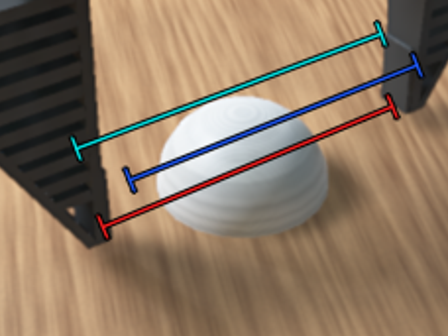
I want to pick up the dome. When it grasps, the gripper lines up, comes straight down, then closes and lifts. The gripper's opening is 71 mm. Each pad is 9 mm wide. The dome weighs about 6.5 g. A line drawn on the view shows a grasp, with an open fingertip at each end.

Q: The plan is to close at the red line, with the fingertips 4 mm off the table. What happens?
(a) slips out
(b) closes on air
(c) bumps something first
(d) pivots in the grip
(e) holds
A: e
